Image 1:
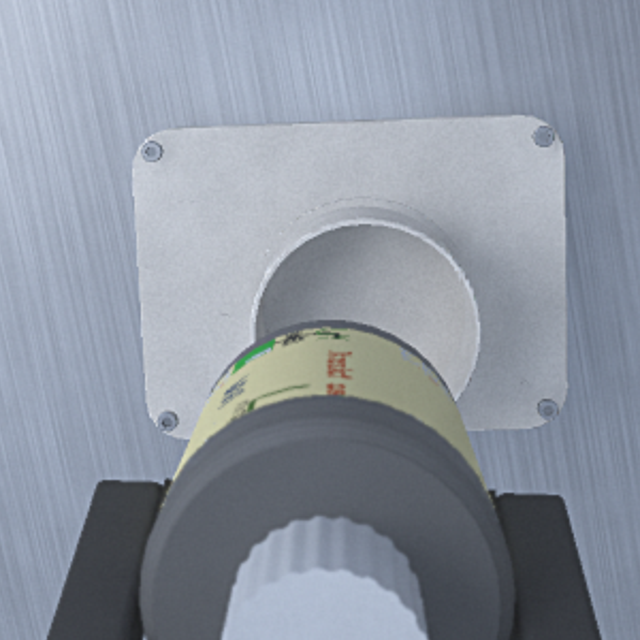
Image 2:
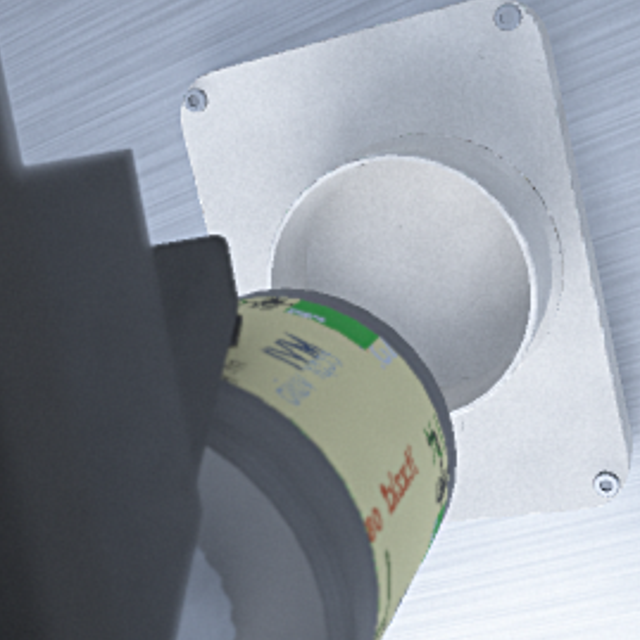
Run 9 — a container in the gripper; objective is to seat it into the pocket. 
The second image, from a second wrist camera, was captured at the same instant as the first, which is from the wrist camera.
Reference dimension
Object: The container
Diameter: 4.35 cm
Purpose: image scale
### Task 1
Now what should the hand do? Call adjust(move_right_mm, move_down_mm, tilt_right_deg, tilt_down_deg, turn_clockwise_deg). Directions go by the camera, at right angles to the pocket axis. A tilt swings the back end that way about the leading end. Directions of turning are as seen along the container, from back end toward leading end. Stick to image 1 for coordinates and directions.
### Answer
adjust(7.4, -2.1, 0, 0, 0)
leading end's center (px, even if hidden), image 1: [330, 446]
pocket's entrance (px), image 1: [365, 333]
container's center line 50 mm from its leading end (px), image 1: [326, 606]
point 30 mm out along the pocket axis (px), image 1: [369, 371]
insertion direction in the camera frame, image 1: [0.02, -0.11, 0.99]
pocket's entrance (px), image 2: [395, 292]
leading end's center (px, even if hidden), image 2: [302, 440]
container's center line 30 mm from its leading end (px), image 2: [214, 528]
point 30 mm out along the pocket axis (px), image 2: [351, 329]
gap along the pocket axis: 65 mm
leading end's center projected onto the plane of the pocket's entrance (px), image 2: [412, 328]
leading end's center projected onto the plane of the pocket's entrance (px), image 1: [333, 342]
